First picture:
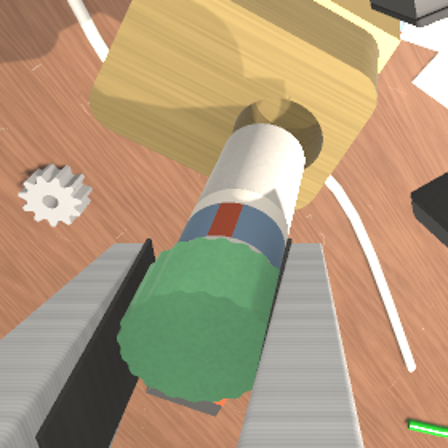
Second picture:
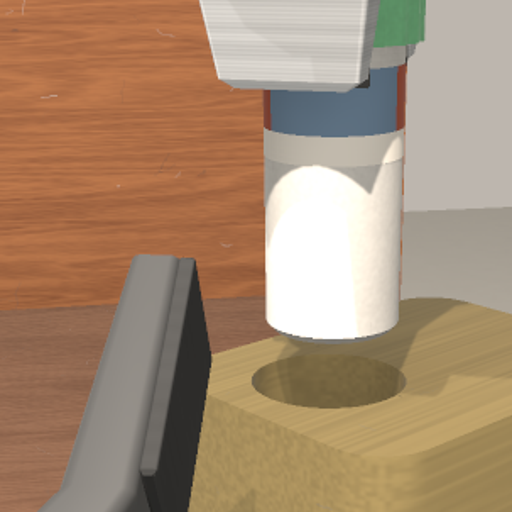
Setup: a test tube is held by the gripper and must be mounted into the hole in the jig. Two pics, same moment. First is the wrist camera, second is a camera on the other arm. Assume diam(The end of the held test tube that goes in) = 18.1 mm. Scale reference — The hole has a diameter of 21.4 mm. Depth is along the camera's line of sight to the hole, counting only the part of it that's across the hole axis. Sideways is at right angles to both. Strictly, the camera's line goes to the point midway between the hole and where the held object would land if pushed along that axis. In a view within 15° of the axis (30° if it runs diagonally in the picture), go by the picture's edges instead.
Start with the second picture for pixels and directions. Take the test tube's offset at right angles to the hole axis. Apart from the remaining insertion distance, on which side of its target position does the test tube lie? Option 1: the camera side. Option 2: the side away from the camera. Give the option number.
2

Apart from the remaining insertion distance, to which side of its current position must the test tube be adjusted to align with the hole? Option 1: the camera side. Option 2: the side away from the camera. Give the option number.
1
